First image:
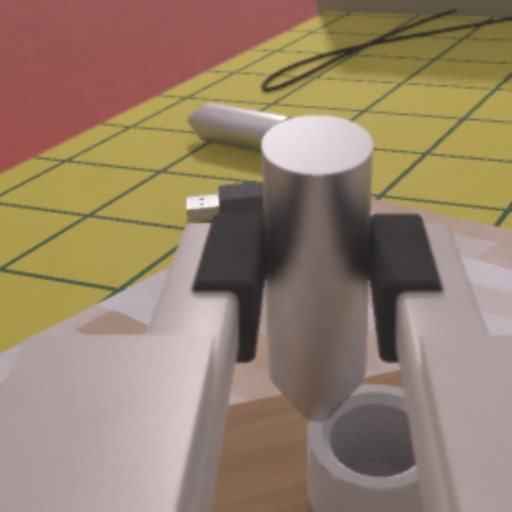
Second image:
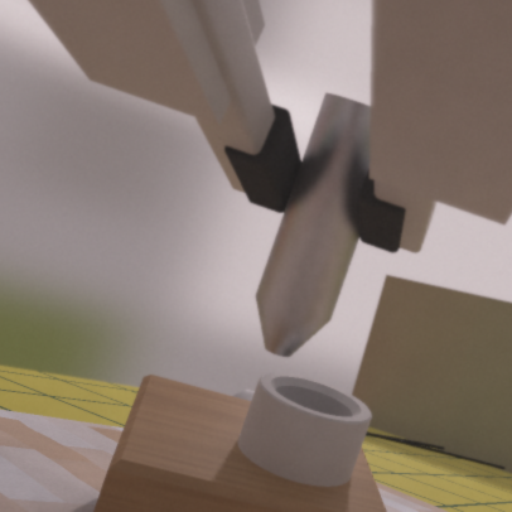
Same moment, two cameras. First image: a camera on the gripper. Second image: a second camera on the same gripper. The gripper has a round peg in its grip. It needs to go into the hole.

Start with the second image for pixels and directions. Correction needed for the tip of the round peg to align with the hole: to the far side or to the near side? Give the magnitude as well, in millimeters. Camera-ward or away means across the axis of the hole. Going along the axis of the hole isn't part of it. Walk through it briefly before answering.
The second image: tip at (277, 351), hole at (316, 395)
The first image: tip at (317, 410), hole at (377, 433)
Let g be the gap along the axis, d the offset away from the second image's camera, and s the offset to the right in the second image
s ≈ -10.9 mm
In the second image it looks 6.1 mm out along the axis: 0.96 g + 0.28 d + 0.01 s = 6.1
In the first image it looks 3.4 mm out along the axis: 0.69 g + 0.71 d + 0.13 s = 3.4
Solving: g = 6.3 mm, d = 0.7 mm
Final answer: 0.7 mm to the near side
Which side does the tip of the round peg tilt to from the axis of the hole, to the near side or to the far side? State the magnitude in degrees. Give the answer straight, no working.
0°
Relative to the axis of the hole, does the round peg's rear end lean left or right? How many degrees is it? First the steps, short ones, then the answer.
Tip at (277, 351)
50 mm back along its center line: (354, 132)
If it were straight, that would be at (354, 132)
The difference has a component of 0.0 px right
At about 4.68 px/mm, that's 0.0 / 4.68 = 0.0 mm
Its rear end leans asin(0.0 / 50) = 0° that way
Final answer: 0°
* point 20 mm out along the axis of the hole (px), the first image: (380, 349)
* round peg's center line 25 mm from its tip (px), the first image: (317, 300)
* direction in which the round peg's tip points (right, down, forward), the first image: [0.00, 0.88, 0.48]
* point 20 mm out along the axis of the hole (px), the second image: (346, 308)
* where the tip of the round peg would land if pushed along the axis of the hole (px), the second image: (268, 379)
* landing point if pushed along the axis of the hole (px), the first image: (317, 435)
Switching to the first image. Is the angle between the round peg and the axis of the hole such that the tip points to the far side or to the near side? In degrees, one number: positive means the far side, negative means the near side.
0
